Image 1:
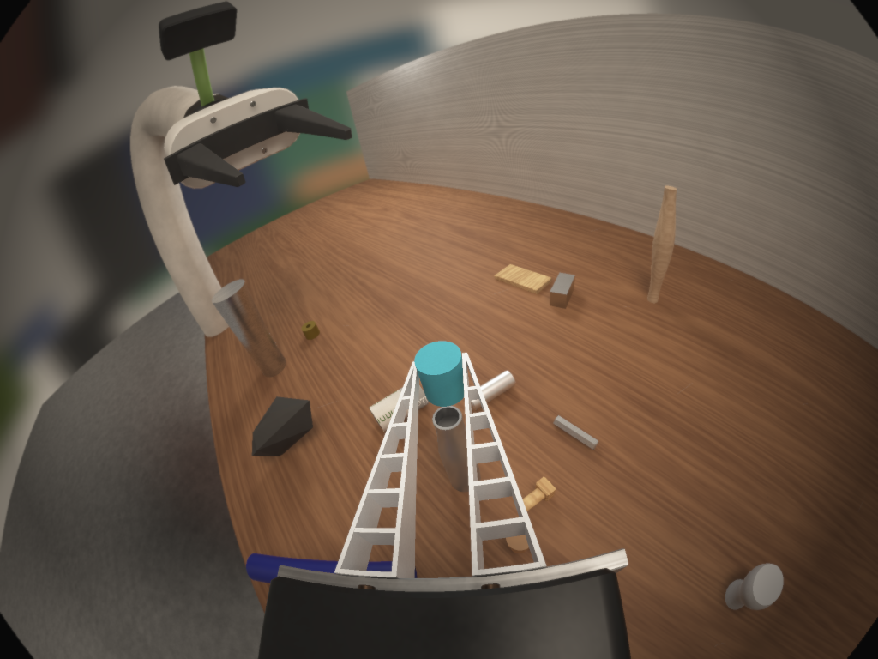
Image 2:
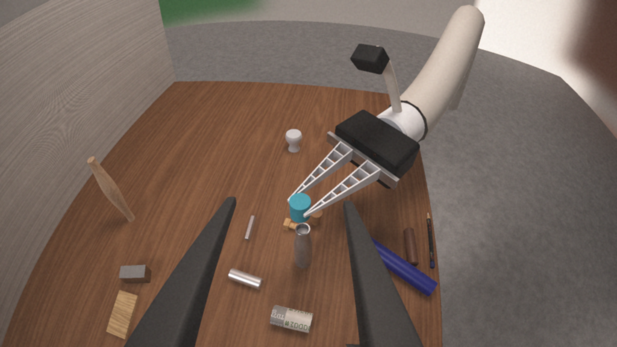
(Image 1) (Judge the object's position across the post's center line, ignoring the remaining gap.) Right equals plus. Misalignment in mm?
3.8 mm
